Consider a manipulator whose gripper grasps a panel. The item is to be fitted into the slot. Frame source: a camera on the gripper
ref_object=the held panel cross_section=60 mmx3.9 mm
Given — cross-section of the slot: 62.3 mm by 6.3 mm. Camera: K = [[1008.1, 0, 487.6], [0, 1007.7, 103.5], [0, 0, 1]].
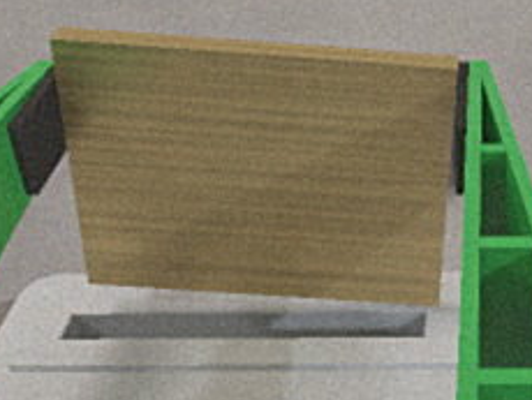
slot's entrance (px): [245, 324]
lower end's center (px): [267, 288]
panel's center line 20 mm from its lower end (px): [263, 196]
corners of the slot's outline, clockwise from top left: [72, 312], [425, 310], [424, 336], [59, 338]
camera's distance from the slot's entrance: 18.4 cm
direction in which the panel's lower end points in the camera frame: [-0.08, 0.85, 0.52]
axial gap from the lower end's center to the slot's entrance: 0.005 m
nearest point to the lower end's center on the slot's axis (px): [242, 301]
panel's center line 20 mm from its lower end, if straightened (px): [253, 195]
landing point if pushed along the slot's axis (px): [270, 311]

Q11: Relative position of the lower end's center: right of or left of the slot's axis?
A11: right

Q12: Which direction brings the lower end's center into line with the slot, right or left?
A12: left

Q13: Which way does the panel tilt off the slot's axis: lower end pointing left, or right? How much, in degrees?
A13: 5° left

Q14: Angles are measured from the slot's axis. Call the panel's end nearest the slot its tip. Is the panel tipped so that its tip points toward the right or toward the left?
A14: Its tip points toward the left.

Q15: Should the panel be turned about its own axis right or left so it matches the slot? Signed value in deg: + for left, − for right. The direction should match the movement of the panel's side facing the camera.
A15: 0

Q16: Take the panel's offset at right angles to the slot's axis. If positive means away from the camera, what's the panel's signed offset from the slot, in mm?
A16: +2 mm

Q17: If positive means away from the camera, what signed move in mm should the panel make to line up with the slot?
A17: -2 mm
